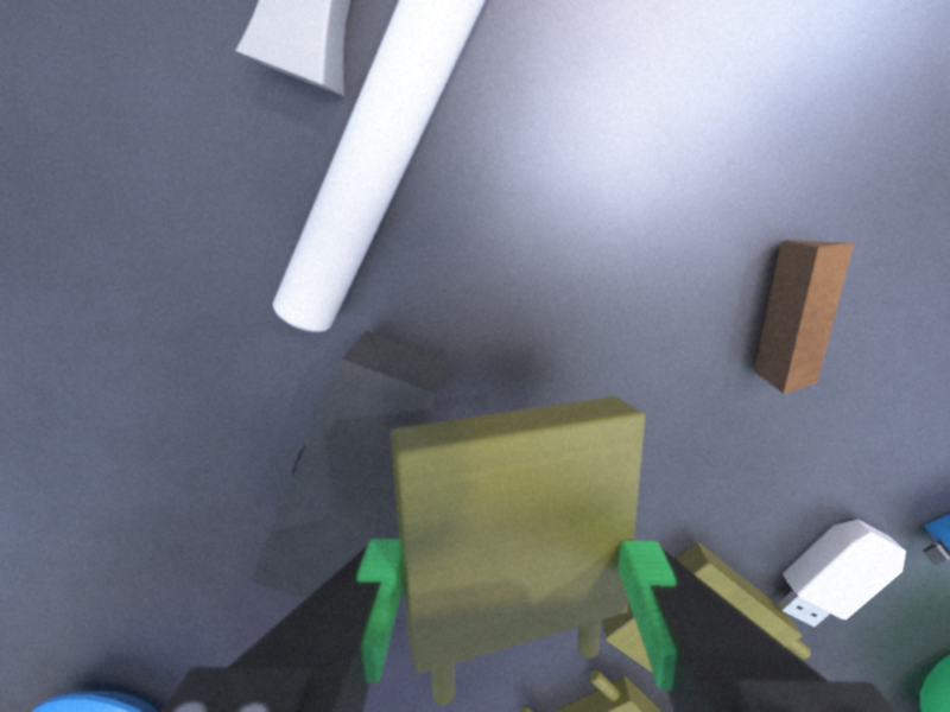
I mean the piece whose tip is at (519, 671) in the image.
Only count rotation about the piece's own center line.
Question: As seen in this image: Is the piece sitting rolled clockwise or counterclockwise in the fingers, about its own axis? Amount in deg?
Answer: counterclockwise, 20°
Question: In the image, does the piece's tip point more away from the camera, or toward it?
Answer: away
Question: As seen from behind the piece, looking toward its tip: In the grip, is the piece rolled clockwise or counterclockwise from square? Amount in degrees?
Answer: counterclockwise, 20°
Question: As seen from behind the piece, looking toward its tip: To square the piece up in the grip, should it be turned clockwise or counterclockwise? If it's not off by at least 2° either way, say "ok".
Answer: clockwise
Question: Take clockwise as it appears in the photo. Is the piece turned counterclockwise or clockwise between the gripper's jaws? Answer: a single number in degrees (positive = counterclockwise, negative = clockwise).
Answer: 20
